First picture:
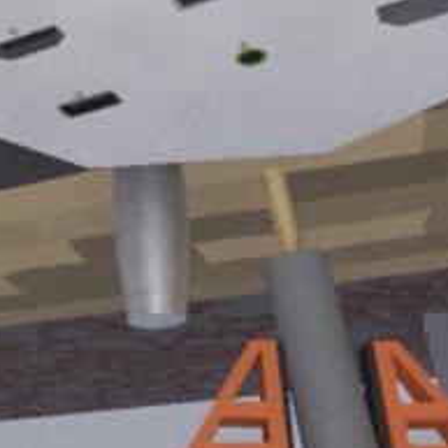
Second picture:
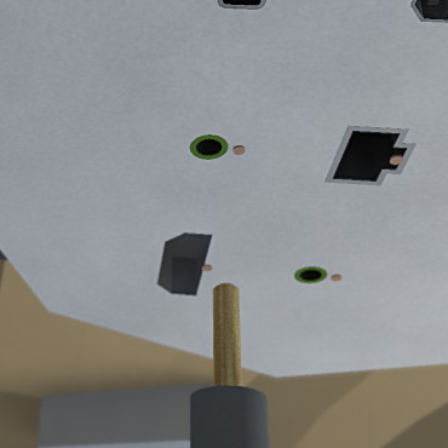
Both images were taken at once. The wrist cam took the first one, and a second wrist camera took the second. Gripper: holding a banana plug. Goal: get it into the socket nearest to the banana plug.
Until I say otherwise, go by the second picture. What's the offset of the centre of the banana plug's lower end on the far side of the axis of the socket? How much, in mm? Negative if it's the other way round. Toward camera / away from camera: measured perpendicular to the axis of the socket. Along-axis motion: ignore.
2

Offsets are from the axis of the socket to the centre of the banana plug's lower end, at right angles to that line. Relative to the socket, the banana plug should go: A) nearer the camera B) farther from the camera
A

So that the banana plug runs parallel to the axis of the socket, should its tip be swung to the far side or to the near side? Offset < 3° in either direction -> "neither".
far side

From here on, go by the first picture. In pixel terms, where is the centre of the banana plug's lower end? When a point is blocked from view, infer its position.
(271, 169)

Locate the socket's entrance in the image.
(251, 57)

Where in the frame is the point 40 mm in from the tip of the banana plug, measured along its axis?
(326, 394)

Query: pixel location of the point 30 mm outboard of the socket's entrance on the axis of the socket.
(271, 194)

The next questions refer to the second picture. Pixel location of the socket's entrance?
(208, 147)

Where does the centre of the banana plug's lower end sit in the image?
(225, 286)

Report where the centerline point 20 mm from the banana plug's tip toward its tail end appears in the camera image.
(228, 411)

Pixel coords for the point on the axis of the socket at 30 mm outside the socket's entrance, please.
(208, 300)

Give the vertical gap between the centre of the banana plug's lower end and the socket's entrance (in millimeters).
27 mm

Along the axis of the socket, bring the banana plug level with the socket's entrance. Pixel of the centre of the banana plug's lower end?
(224, 153)

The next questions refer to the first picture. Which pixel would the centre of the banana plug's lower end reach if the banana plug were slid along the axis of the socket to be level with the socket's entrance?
(253, 48)

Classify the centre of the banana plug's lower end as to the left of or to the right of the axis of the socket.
right

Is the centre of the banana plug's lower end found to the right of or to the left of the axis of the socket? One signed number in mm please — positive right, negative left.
1
